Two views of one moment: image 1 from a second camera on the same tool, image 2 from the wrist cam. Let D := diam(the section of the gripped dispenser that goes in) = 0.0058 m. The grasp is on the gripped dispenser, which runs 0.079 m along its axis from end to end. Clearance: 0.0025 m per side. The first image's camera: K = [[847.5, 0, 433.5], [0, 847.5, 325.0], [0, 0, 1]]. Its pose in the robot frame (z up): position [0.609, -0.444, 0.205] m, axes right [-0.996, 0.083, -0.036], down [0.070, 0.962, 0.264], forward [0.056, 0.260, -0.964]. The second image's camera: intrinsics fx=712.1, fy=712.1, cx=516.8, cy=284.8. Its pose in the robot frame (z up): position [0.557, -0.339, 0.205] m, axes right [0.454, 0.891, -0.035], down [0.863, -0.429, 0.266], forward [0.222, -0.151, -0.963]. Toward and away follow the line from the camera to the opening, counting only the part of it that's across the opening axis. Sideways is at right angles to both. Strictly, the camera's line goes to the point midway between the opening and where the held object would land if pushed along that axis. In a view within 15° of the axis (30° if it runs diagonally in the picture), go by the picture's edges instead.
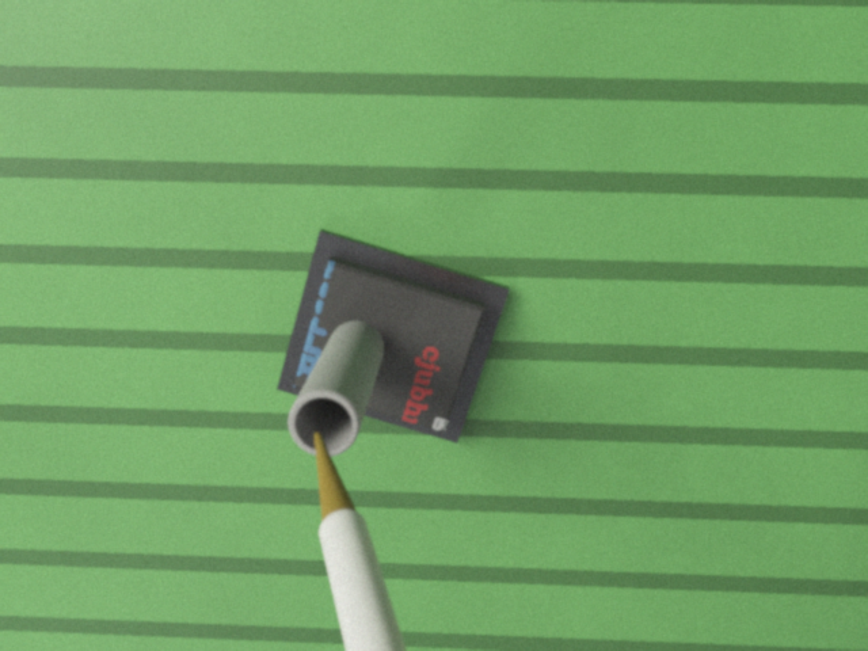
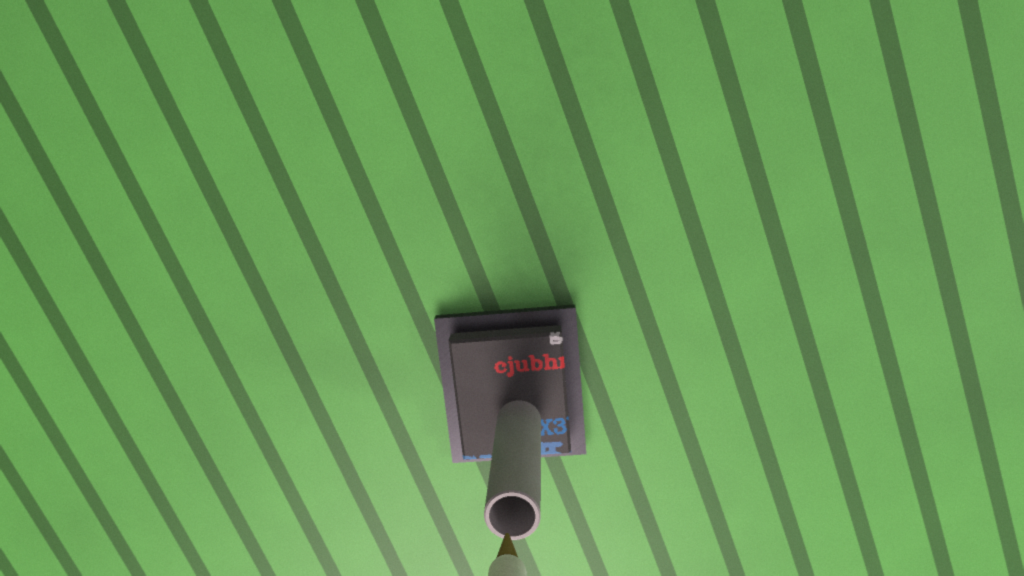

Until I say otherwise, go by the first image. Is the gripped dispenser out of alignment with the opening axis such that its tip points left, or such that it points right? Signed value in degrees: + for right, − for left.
-20.0
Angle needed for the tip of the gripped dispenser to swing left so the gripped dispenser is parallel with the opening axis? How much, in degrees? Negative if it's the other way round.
-20.0
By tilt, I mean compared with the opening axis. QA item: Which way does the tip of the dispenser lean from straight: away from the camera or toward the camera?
The tip leans 2.4° toward the camera.
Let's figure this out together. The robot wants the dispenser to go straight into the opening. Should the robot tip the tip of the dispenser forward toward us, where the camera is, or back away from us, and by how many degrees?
Back away from us, 2.4 degrees.
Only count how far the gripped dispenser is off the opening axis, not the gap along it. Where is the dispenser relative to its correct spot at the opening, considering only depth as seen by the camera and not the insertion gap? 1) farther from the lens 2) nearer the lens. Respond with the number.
2
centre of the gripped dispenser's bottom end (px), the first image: x=317, y=435
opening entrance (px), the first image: x=323, y=424
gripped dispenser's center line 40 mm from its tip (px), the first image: x=360, y=593
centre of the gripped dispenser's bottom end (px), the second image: x=507, y=535
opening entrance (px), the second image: x=512, y=516
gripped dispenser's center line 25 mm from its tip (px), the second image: x=507, y=571
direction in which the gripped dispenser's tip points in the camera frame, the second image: [-0.01, 0.08, 1.00]
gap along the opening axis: 7.0 mm
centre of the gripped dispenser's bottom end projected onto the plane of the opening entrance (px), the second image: x=508, y=517
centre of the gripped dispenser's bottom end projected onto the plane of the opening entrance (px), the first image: x=323, y=420
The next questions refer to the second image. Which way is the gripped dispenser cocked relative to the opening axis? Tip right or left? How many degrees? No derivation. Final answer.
left, 1.4 degrees
